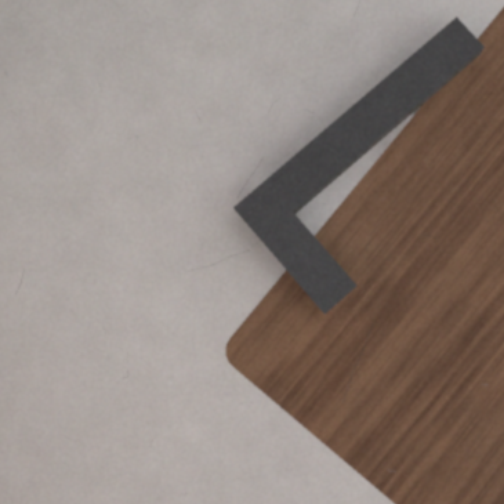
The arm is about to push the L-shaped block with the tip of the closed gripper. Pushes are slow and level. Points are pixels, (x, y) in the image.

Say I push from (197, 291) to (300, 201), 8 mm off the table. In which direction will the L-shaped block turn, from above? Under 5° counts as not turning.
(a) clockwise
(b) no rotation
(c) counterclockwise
b
